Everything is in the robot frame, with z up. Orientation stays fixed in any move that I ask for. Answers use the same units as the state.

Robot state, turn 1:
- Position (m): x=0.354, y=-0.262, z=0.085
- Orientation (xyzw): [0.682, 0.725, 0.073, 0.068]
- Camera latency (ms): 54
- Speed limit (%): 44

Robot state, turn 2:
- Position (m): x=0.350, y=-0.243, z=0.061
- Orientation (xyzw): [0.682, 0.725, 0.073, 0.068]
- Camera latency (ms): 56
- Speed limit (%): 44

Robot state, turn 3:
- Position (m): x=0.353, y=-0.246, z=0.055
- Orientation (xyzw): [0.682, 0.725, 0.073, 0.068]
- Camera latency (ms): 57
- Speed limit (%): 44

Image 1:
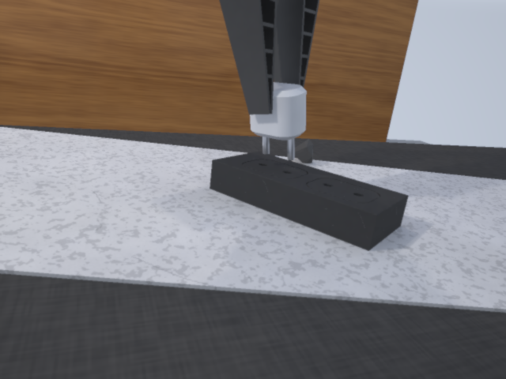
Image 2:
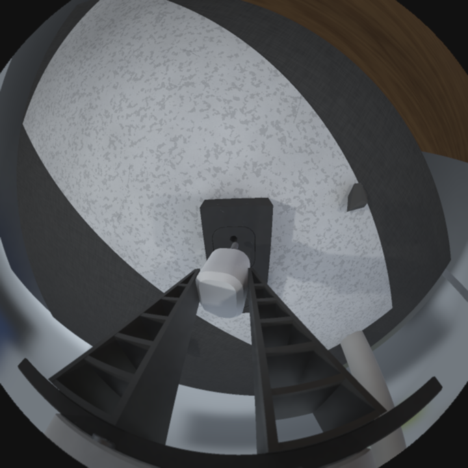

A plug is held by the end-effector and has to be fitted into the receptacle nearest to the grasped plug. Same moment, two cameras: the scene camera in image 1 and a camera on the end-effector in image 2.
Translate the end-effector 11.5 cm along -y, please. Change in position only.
x=0.000, y=-0.115, z=0.000
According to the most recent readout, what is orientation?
[0.682, 0.725, 0.073, 0.068]
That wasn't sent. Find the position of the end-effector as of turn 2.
x=0.350, y=-0.243, z=0.061
